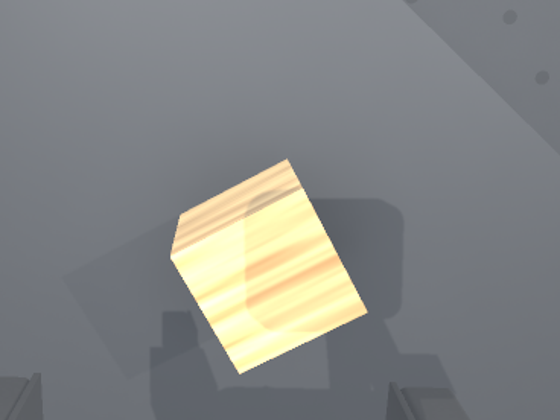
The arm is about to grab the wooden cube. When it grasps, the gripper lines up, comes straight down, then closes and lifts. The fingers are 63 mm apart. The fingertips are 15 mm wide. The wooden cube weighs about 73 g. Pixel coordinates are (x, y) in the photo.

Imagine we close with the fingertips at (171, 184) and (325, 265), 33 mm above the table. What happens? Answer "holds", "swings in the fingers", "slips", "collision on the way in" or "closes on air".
collision on the way in
